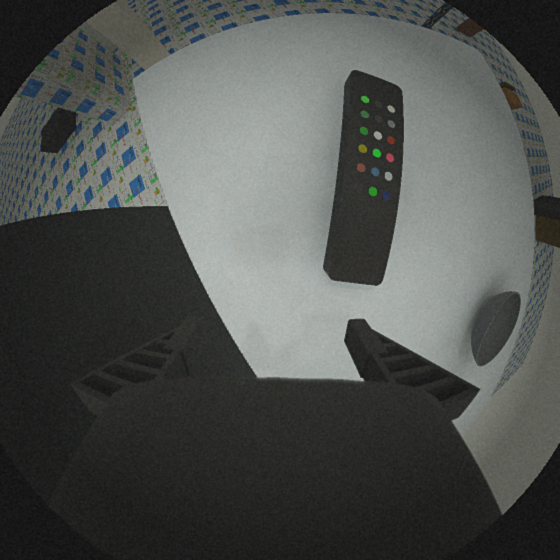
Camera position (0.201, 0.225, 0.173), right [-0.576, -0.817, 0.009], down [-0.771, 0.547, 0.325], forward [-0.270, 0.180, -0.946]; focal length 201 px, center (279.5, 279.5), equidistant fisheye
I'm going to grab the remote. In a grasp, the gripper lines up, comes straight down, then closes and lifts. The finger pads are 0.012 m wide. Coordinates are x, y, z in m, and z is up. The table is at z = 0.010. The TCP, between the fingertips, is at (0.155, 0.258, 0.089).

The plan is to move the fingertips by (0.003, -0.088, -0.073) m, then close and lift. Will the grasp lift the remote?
Yes

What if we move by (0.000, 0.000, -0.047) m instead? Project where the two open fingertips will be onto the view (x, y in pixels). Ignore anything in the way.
(226, 293) and (326, 295)

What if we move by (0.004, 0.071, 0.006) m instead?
(136, 371) and (234, 389)

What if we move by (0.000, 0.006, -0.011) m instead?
(204, 323) and (330, 326)

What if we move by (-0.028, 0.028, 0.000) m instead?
(207, 379) and (323, 382)

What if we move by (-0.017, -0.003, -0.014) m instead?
(235, 334) and (353, 334)

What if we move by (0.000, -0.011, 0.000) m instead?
(220, 319) and (362, 319)

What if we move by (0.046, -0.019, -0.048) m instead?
(206, 226) and (313, 227)
